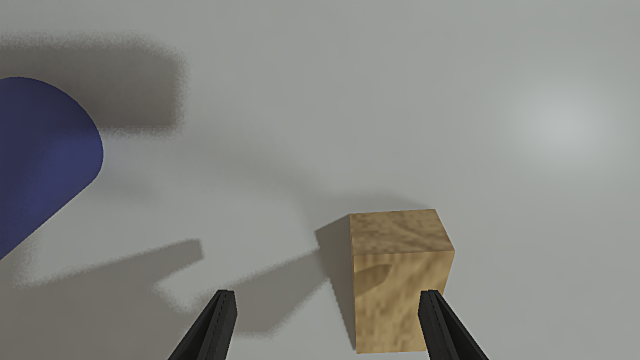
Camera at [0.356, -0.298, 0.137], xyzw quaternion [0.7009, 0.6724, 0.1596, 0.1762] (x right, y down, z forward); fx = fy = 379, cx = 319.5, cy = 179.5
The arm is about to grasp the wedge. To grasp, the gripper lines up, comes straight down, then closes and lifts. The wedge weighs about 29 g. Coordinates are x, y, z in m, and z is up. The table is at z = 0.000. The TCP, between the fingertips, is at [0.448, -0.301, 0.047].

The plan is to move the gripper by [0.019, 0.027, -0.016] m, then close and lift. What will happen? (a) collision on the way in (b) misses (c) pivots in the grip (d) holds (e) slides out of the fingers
b
